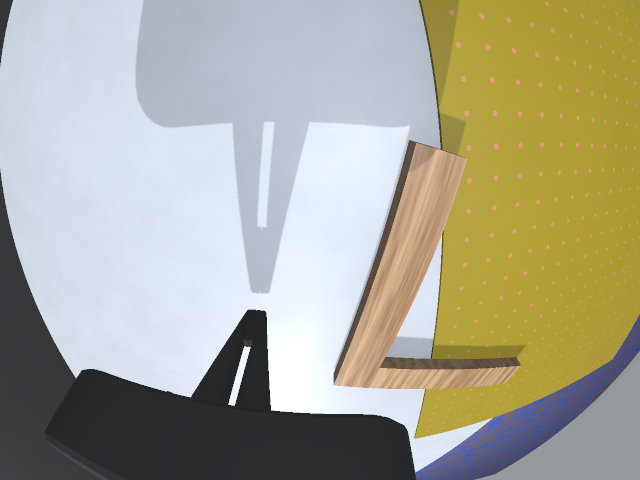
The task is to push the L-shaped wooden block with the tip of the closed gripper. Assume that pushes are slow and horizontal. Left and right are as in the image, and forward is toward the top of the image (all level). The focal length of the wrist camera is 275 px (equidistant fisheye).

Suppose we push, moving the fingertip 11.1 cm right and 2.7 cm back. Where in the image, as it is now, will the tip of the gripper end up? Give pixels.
(433, 341)

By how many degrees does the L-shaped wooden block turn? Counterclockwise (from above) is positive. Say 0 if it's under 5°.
0

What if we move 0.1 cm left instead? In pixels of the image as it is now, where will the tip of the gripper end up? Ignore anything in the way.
(255, 312)

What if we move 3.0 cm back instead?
(263, 347)

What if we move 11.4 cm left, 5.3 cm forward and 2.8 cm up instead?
(55, 251)
